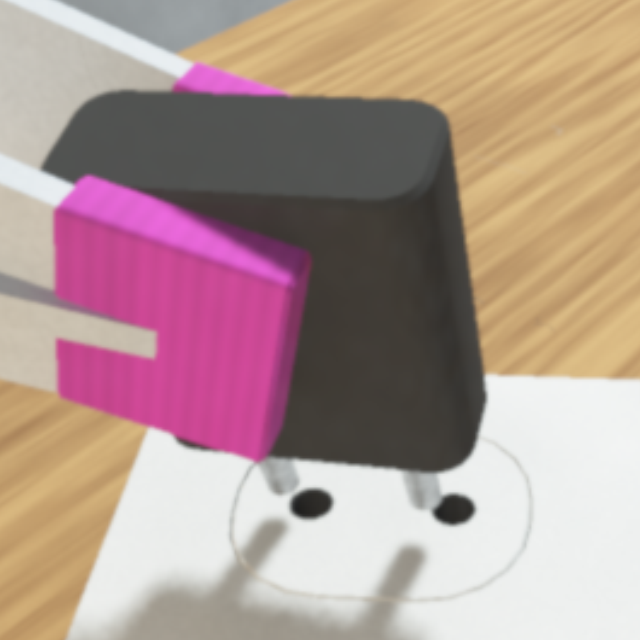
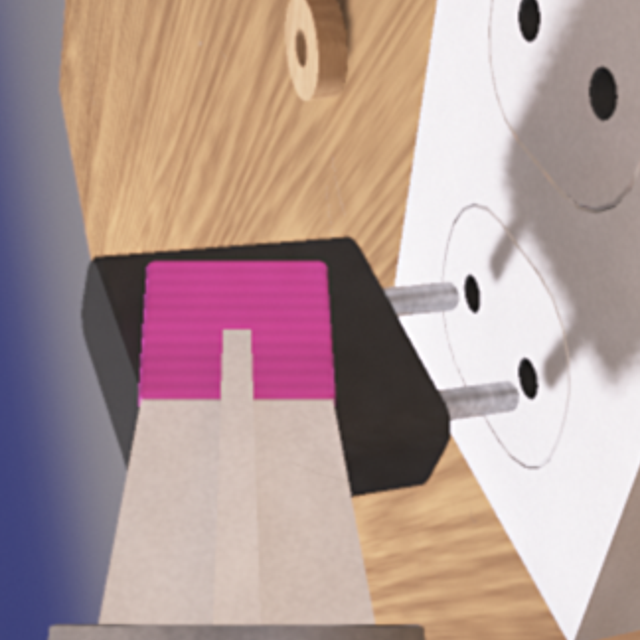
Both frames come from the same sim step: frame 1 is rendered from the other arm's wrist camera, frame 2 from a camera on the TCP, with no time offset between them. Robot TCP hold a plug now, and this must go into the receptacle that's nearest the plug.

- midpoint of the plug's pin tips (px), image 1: [354, 491]
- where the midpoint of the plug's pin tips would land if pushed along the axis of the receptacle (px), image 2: [510, 339]
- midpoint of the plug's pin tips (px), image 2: [481, 344]
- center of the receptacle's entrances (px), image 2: [499, 334]
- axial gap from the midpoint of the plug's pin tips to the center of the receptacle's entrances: 4.4 mm
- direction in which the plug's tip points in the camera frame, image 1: [0.10, 0.57, 0.82]

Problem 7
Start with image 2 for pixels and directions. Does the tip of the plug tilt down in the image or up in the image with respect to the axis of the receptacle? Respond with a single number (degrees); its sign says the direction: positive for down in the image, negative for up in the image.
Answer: +2

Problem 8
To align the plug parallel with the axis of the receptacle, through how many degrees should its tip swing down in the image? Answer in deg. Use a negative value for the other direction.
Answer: -2
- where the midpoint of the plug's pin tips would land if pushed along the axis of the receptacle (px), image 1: [357, 515]
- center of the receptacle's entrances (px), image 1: [382, 506]

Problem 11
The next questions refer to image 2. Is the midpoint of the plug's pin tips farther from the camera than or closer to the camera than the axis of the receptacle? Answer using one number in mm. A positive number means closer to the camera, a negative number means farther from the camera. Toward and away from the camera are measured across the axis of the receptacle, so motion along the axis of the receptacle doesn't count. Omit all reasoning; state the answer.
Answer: +3.4

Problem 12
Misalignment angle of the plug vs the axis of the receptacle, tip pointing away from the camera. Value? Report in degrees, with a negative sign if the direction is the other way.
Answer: +9

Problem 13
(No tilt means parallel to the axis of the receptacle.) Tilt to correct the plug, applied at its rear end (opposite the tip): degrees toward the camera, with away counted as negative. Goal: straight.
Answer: -9°

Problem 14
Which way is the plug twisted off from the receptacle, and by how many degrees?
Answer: Clockwise, 8°

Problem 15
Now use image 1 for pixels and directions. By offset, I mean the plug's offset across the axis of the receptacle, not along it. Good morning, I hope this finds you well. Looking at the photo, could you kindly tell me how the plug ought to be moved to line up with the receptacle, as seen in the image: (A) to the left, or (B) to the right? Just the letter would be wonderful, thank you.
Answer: B

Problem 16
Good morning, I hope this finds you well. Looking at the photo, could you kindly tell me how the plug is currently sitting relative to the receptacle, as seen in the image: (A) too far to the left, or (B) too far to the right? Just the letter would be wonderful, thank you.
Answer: A

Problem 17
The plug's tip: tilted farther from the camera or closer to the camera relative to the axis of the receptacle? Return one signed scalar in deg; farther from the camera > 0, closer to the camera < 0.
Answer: +7
